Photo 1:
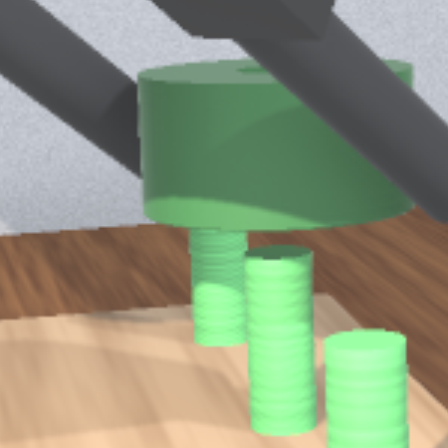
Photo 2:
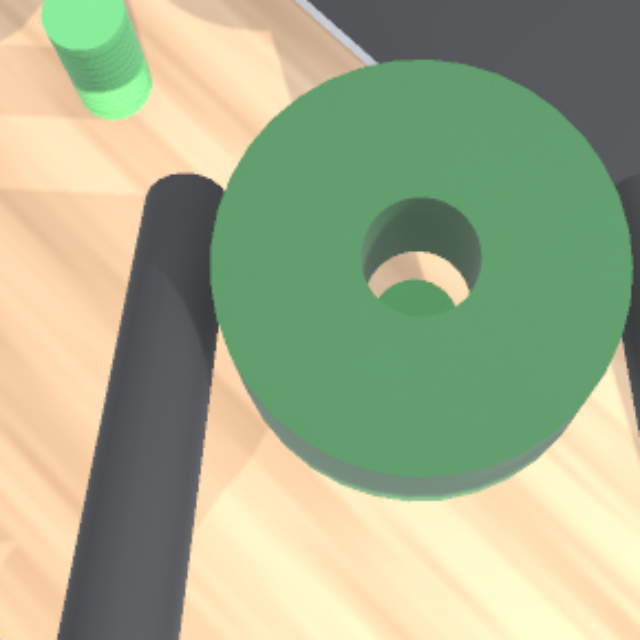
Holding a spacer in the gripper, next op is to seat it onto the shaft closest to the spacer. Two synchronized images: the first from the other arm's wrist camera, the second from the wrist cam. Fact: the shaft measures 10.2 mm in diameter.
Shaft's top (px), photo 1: [277, 252]
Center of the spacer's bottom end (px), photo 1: [279, 208]
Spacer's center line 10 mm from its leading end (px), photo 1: [277, 142]
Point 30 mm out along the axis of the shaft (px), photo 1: [270, 53]
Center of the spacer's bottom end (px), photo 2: [417, 304]
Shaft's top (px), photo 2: [414, 324]
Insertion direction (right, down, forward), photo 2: [-0.01, 0.41, 0.91]
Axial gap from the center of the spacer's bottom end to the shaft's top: 0.7 cm
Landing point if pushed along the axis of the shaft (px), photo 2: [415, 316]
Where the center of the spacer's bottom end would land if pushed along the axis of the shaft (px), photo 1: [281, 251]
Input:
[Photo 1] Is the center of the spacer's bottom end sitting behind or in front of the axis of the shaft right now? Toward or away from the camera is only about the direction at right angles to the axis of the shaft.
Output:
Behind
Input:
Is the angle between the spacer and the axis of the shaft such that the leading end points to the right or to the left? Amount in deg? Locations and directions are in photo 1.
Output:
Left, 0.2°
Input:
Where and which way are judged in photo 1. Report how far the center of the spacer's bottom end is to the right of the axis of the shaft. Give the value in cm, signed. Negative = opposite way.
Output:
0.1
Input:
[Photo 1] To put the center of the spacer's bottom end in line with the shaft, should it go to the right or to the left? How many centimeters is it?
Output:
Left, 0.1 cm
